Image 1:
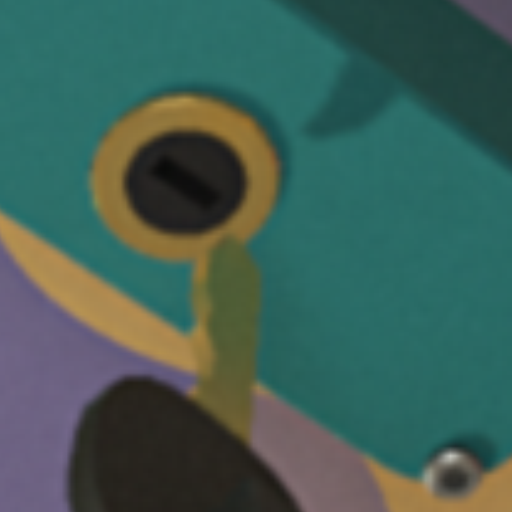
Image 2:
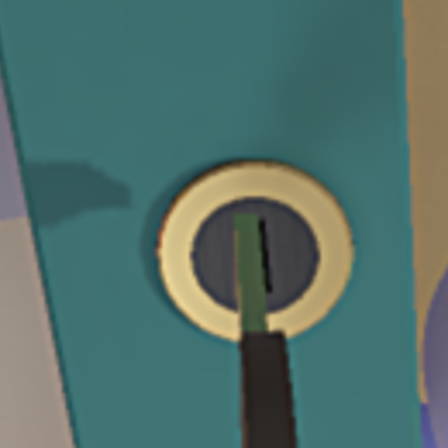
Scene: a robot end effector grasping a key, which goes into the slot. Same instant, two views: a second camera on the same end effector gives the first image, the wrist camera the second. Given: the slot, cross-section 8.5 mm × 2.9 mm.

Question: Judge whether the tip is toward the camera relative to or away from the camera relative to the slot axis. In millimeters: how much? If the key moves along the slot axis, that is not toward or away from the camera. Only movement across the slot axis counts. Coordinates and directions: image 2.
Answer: Toward, 5.6 mm

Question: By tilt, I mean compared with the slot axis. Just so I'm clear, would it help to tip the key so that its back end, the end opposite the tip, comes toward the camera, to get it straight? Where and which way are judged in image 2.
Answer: Yes

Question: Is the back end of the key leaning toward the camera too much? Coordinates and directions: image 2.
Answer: No

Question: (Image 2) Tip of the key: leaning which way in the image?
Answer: Left

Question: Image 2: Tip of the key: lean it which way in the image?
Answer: Right
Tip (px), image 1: [229, 244]
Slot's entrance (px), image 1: [185, 183]
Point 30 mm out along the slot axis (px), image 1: [188, 338]
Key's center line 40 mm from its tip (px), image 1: [207, 477]
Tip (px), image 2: [245, 236]
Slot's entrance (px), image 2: [254, 257]
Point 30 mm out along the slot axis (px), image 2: [252, 397]
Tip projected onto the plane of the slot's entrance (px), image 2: [246, 207]
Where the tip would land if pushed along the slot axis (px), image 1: [227, 208]
